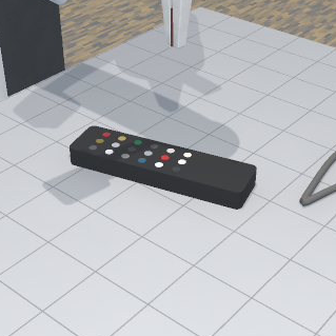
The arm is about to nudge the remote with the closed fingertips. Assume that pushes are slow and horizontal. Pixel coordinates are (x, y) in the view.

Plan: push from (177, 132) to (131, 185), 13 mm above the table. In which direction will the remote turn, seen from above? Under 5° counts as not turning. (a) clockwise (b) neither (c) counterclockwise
c
